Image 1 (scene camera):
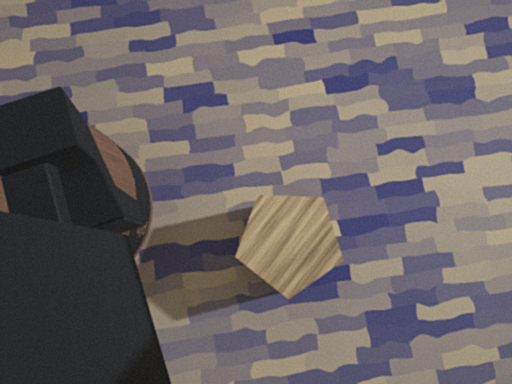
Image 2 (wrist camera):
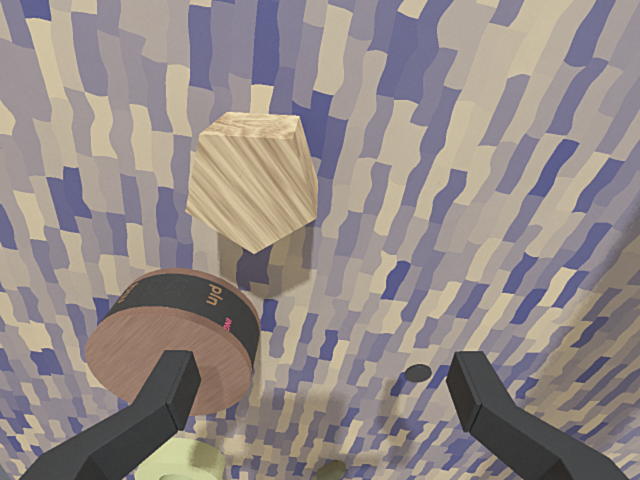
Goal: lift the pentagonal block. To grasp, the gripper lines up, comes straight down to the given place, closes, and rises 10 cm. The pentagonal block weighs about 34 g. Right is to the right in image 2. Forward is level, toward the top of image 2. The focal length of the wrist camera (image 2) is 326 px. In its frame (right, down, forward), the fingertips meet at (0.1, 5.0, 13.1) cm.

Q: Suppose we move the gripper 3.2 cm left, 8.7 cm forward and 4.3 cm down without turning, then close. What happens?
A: It's held firmly, and lifts cleanly.

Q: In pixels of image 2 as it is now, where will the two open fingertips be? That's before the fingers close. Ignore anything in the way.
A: (102, 116) and (374, 115)

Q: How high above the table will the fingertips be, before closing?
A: 1.7 cm

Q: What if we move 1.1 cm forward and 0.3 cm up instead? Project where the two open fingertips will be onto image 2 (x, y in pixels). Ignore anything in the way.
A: (189, 352) and (458, 353)

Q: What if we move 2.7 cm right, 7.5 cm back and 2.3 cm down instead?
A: (281, 413) and (455, 414)
